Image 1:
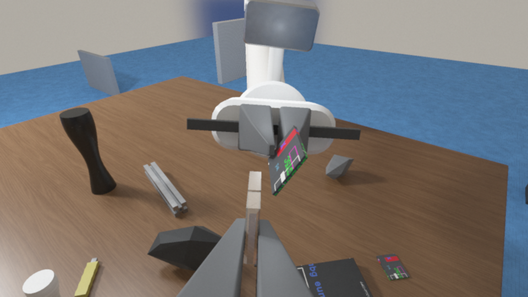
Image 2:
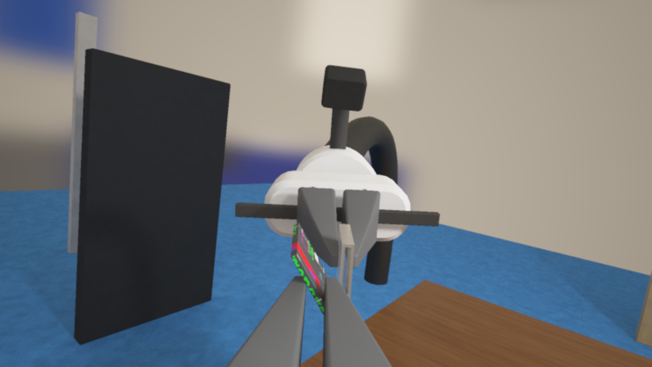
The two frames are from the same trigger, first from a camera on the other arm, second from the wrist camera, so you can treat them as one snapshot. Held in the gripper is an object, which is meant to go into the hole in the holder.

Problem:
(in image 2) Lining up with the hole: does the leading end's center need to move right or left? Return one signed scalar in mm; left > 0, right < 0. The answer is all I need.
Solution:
-14
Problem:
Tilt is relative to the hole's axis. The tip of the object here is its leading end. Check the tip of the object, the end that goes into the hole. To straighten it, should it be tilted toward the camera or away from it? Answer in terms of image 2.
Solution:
Toward the camera
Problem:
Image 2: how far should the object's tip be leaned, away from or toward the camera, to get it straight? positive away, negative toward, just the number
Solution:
-2°
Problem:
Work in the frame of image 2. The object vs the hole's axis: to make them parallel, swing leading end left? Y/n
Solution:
no
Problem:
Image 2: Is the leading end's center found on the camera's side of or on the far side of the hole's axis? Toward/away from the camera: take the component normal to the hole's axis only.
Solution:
camera's side
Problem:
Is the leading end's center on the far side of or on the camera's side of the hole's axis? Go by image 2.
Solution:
camera's side
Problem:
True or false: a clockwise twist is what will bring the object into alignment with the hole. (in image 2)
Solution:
True
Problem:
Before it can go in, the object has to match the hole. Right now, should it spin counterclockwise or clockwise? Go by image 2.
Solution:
clockwise
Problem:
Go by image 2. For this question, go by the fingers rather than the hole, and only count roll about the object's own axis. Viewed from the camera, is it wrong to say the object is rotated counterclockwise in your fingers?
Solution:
No
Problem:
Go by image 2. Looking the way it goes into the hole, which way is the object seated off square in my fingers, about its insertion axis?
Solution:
Counterclockwise
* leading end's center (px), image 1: [289, 176]
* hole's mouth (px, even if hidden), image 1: [253, 197]
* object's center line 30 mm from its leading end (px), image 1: [282, 145]
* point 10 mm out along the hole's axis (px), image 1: [254, 184]
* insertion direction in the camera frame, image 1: [0.00, 0.44, -0.90]
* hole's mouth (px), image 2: [346, 275]
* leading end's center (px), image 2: [310, 249]
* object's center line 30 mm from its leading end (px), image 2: [312, 285]
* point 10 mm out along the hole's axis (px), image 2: [347, 288]
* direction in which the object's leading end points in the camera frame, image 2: [-0.06, -0.18, 0.98]
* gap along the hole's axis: 1 mm
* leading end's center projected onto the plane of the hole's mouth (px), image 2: [310, 248]
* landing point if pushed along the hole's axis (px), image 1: [289, 178]
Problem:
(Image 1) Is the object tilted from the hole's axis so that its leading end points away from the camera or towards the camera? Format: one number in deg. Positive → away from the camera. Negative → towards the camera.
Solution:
2
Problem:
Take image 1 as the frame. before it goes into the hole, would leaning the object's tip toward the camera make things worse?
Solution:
no
